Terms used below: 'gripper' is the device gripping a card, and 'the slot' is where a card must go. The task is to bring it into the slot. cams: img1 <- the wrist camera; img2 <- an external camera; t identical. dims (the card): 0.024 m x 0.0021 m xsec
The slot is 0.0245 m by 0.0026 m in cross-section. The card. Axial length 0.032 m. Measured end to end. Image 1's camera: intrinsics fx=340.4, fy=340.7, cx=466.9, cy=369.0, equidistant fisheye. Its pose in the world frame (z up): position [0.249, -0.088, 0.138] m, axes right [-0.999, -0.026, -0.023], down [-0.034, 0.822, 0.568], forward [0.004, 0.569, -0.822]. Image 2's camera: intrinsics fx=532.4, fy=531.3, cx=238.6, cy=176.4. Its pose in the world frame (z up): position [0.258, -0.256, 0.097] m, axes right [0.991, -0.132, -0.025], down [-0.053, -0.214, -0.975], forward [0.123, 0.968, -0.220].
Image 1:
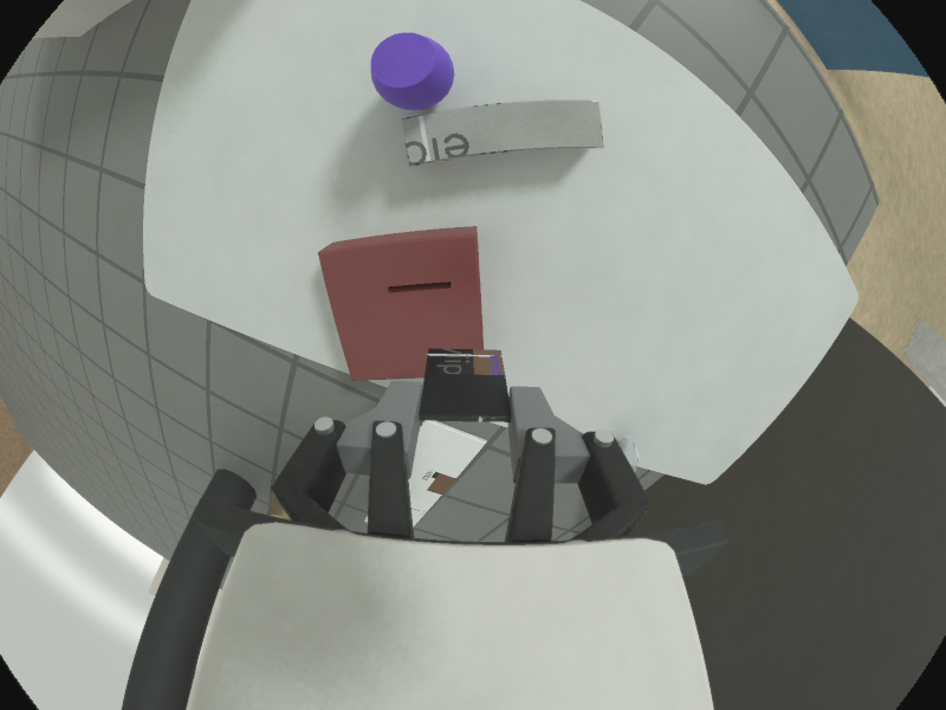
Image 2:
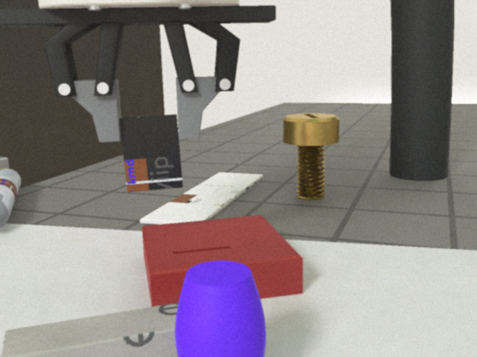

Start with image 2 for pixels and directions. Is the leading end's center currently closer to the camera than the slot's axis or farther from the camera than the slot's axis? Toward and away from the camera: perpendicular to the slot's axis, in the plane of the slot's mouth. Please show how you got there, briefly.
Image 2: leading end at (155, 189), slot at (201, 250)
Image 1: leading end at (464, 351), slot at (418, 287)
Let g be the gap along the axis, d the offset away from image 2's camera, and s the offset to the right in image 2
s ≈ -18.5 mm
In image 2 it looks 27.2 mm out along the axis: 0.94 g + 0.35 d + 0.01 s = 27.2
In image 1 it looks 13.7 mm out along the axis: 0.39 g + 0.85 d + 0.36 s = 13.7
Solving: g = 24.4 mm, d = 12.8 mm
So: farther
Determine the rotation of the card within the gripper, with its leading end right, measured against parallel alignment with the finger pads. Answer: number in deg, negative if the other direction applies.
2
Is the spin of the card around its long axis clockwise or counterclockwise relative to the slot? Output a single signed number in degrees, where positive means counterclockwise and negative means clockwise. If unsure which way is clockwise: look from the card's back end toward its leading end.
-6
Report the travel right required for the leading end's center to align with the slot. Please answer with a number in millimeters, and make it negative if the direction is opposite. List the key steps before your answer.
Leading end at (155, 189), slot at (201, 250)
Gap along the axis ≈ 24.6 mm
Pushed straight in, it lands at (158, 242)
Its miss has a component of 42.8 px left
Scale that way ≈ 2.31 px/mm
Offset = 42.8 / 2.31 = 18.5 mm
So: 18.5
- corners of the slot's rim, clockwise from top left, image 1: (387, 286), (450, 281), (451, 288), (388, 293)
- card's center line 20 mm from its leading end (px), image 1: (465, 389)
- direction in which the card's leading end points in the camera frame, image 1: [-0.01, -0.59, 0.81]
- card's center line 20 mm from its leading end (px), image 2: (151, 144)
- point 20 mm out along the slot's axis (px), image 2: (199, 204)
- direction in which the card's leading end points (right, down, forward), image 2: [0.06, 0.98, 0.20]
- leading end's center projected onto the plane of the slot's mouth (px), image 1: (466, 318)
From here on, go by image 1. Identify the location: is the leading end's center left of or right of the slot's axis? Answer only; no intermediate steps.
right
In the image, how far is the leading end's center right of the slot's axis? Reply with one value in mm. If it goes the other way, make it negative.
20.7
